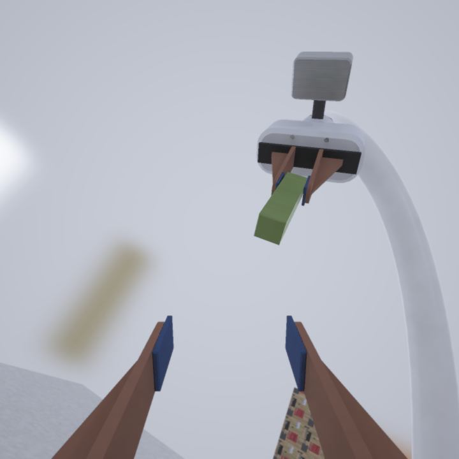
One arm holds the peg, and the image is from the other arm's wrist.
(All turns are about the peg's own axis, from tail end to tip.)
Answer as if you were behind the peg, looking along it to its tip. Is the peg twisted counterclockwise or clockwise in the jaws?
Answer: counterclockwise
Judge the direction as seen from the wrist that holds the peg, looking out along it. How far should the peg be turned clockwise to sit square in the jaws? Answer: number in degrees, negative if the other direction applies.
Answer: 9.0
